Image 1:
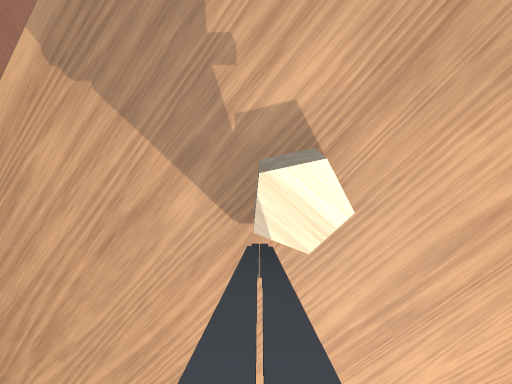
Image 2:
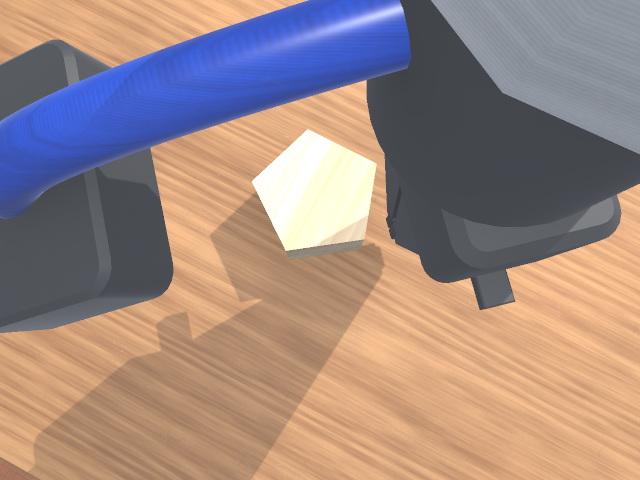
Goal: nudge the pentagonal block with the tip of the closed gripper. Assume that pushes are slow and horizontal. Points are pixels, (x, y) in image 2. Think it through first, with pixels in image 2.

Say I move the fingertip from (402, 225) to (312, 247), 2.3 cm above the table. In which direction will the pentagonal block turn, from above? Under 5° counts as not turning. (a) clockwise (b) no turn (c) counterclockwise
Center of mass: (317, 200)
Looking along the push, its line passes 2.5 cm left of the center of mass.
Pushing on the left turns it clockwise.
Answer: a
